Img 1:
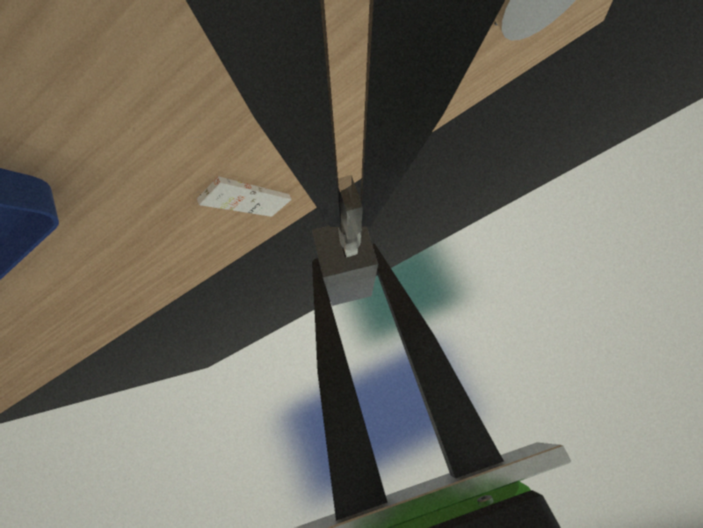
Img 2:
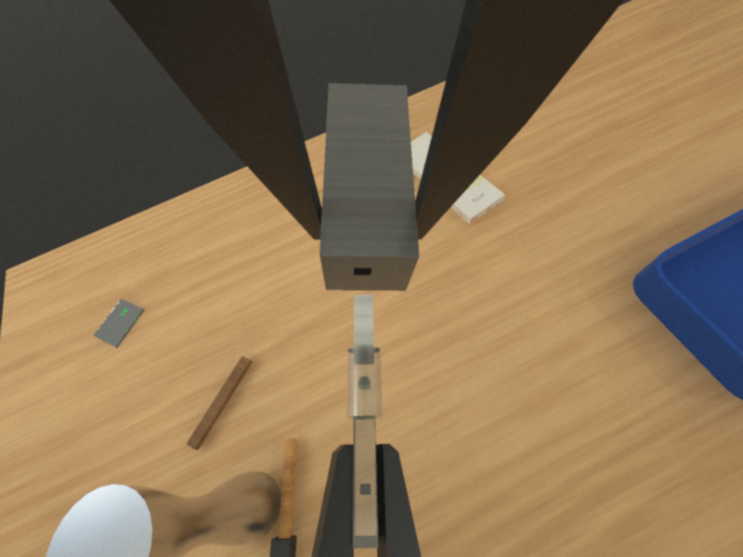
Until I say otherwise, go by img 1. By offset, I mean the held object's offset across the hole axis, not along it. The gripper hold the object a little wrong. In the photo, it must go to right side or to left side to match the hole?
Left side
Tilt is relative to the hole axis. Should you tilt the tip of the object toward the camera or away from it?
toward
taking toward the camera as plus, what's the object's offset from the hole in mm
+3.5 mm
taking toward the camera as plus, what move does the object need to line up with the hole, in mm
-3.5 mm
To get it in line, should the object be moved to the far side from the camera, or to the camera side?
To the far side from the camera, 3.5 mm.
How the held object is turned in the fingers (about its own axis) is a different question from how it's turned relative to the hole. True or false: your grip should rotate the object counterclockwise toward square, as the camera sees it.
False
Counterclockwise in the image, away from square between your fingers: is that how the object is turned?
Yes
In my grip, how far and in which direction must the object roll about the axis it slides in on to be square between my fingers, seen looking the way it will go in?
16° clockwise
